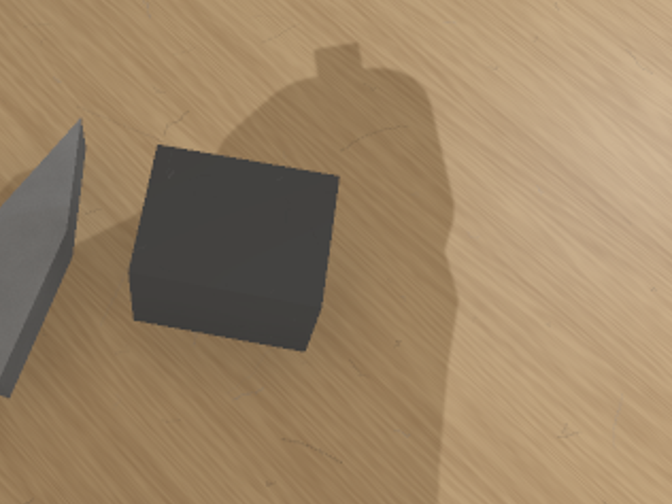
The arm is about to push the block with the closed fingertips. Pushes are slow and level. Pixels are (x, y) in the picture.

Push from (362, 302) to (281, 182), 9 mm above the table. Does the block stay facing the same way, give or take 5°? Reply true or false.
false

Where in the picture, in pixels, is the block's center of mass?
(233, 250)

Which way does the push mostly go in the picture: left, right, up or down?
up
